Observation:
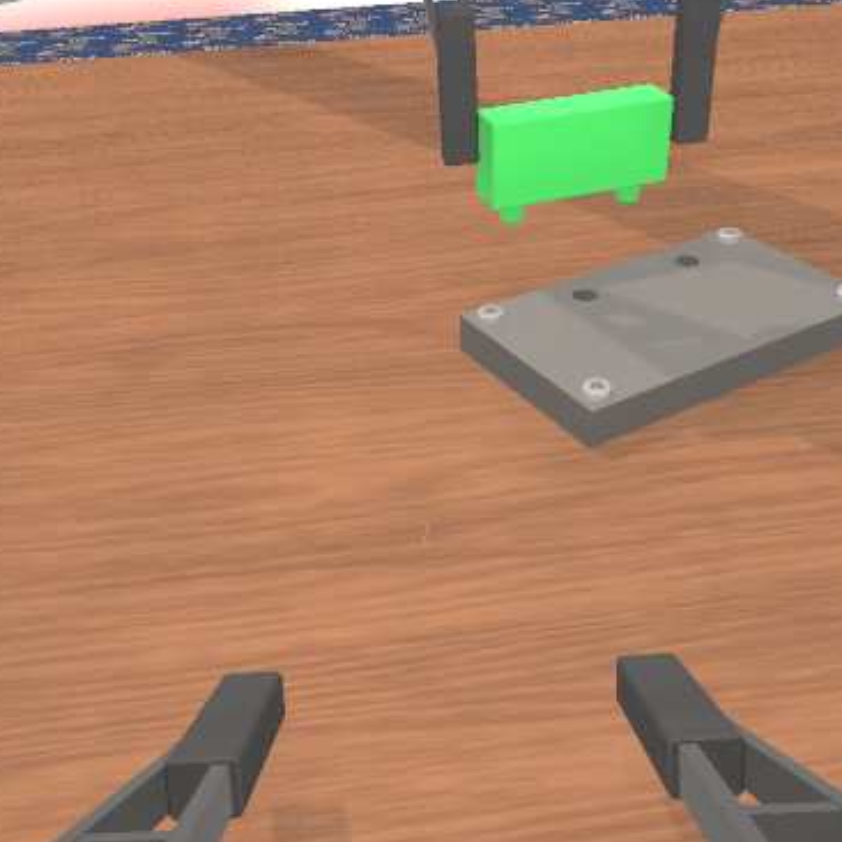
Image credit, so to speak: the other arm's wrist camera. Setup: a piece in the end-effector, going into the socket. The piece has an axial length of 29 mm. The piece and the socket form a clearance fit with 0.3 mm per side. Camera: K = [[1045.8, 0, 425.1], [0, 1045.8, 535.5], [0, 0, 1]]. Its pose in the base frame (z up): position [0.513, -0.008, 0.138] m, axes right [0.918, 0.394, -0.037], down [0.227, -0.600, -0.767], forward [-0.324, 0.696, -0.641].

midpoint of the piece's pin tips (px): [569, 209]
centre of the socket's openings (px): [637, 277]
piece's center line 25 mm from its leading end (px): [574, 117]
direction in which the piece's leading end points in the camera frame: [0.04, 0.77, 0.64]
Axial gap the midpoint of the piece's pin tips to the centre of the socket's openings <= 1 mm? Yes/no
no
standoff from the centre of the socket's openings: 9.2 mm
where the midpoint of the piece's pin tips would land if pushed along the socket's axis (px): [568, 241]
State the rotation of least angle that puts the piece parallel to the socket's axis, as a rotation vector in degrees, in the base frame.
[0, 0, 0]
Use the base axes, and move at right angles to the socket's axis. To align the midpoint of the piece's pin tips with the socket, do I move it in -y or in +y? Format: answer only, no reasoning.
-y
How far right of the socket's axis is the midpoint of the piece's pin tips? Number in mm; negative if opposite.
-19.4
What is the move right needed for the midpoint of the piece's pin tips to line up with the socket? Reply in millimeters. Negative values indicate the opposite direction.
19.4
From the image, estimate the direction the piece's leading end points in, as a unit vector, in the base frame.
[0.00, 0.00, -1.00]
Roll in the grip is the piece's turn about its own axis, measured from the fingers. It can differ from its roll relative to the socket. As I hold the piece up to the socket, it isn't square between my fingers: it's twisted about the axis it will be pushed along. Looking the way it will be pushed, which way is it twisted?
Counterclockwise
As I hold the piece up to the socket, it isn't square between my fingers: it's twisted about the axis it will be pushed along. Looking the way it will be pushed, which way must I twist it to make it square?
Clockwise
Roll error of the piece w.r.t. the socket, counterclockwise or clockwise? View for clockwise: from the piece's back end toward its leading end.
clockwise
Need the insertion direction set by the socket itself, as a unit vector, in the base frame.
[0.00, 0.00, -1.00]
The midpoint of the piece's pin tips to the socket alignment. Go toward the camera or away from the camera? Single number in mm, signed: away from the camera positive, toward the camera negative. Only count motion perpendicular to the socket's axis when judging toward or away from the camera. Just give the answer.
-21.2
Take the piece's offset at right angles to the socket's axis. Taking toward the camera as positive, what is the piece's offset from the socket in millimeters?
-21.2 mm
